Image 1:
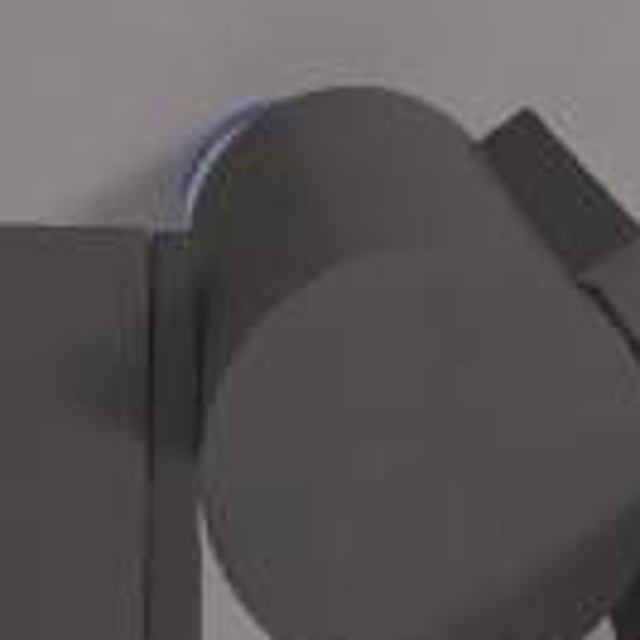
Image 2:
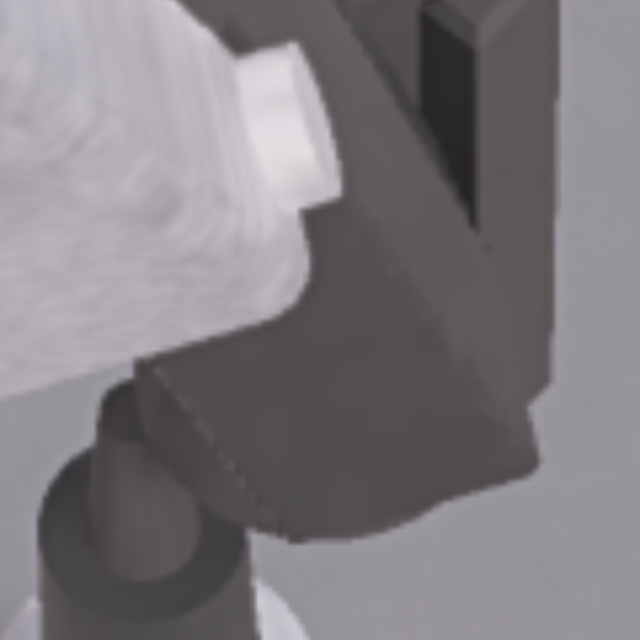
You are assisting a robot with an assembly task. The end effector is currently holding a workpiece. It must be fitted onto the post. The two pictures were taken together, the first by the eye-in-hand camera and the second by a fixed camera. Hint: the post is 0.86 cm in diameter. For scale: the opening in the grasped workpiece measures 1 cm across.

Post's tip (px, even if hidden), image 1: [344, 411]
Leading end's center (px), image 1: [350, 249]
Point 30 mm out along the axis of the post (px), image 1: [396, 606]
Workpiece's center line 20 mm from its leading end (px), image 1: [384, 342]
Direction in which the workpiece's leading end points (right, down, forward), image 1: [0.02, -0.25, 0.97]
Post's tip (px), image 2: [134, 411]
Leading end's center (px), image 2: [322, 374]
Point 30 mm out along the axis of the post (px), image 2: [107, 13]
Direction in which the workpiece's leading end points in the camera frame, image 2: [0.00, 0.41, 0.91]
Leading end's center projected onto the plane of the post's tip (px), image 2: [322, 376]
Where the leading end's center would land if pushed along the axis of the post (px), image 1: [350, 248]

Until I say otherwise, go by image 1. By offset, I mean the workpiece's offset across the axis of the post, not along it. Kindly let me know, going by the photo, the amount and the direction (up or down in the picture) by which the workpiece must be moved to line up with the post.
Down, 6.9 mm

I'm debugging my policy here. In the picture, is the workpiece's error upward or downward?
Upward
